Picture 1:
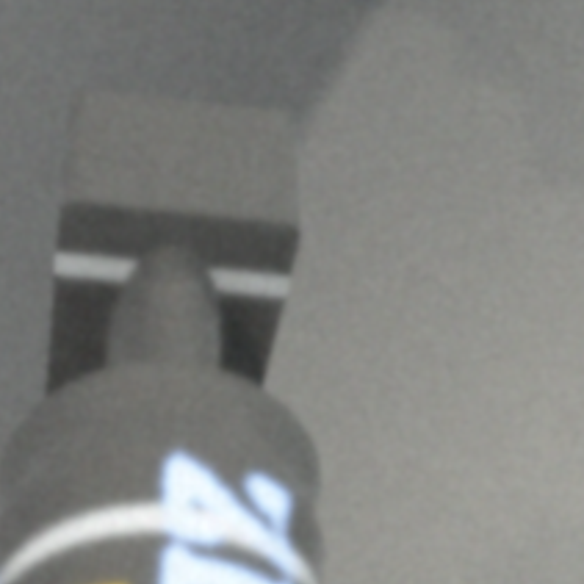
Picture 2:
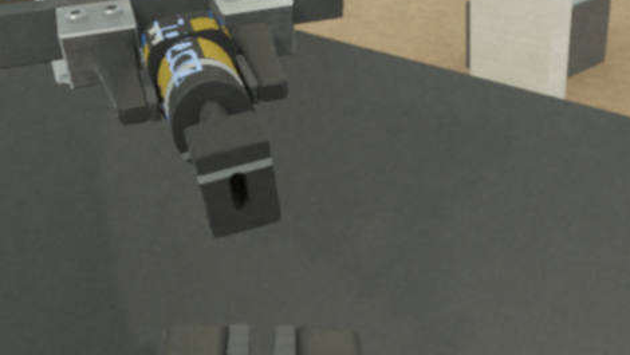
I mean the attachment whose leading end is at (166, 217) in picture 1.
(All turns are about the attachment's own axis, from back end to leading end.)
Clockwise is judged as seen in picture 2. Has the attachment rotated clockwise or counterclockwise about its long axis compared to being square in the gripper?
counterclockwise
